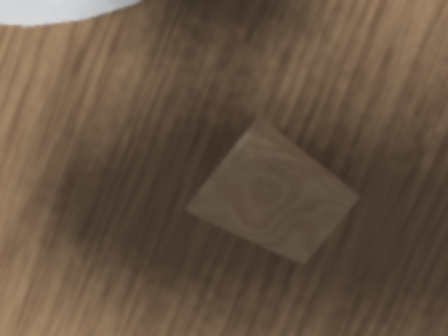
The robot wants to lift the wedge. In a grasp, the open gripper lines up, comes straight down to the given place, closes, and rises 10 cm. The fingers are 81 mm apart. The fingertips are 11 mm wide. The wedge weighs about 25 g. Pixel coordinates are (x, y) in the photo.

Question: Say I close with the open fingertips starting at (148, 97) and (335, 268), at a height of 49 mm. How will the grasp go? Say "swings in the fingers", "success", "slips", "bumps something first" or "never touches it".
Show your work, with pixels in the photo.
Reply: Way in: clear.
Between the pads: nothing. They close 5 mm short of it.
Answer: never touches it
